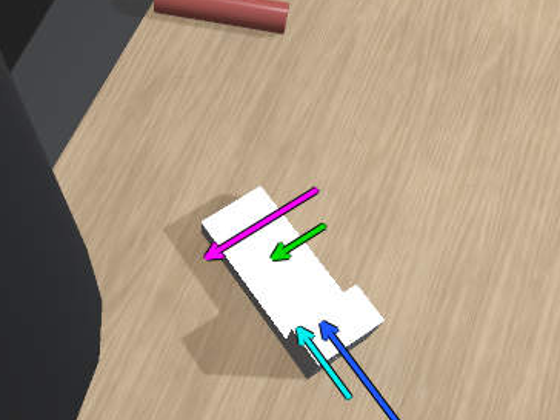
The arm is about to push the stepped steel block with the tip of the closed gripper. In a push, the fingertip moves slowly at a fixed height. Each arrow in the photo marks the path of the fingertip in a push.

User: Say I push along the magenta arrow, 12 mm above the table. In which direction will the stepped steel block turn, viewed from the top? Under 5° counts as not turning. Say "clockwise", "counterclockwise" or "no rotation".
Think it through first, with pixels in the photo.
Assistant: The push goes from (315, 190) to (207, 256).
In the photo, it goes mostly left.
The center of mass is at (294, 291).
The push's line passes above the center of mass.
Pushing left, above the center of mass, turns it counterclockwise.
Answer: counterclockwise
